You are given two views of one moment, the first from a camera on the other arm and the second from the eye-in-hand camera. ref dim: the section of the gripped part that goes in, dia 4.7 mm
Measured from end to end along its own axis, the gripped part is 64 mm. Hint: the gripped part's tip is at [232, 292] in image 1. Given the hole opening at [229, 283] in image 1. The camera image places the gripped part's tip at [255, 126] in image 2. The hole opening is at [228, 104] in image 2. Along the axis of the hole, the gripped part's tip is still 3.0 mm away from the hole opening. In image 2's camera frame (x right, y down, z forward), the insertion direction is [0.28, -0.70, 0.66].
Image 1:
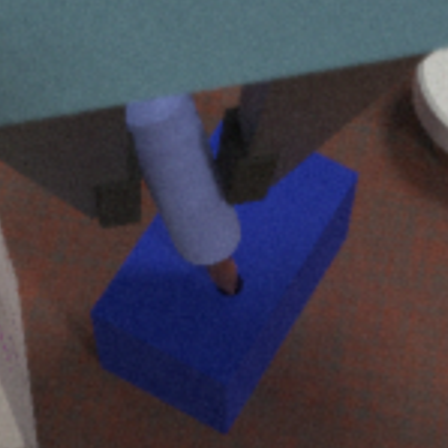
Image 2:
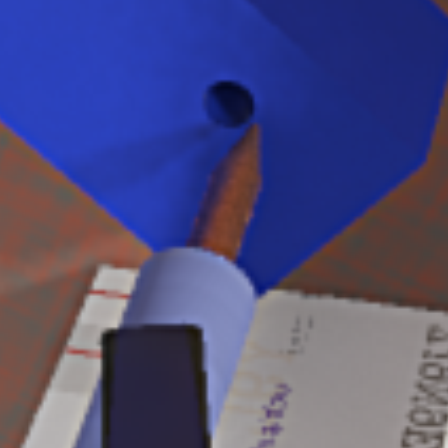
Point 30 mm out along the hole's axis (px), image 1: [231, 199]
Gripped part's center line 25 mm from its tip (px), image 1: [202, 223]
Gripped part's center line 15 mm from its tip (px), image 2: [214, 240]
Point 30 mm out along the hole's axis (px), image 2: [155, 289]
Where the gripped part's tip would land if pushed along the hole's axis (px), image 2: [261, 109]
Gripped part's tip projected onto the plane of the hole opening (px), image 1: [232, 299]
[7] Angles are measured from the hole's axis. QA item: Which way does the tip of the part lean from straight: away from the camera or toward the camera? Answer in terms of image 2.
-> The tip leans 11° toward the camera.
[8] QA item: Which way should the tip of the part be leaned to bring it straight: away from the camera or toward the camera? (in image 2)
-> The tip should be leaned 11° away from the camera.
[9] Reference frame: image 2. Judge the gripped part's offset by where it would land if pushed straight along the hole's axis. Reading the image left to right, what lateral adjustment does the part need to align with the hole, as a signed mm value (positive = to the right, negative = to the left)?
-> -3 mm
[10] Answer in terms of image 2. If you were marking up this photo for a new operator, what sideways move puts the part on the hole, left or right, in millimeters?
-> Left, 3 mm
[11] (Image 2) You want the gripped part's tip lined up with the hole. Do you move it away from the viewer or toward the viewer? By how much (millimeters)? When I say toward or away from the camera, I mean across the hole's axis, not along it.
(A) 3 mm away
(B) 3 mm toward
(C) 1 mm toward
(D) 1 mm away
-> D
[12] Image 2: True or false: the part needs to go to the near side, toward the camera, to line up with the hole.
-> False
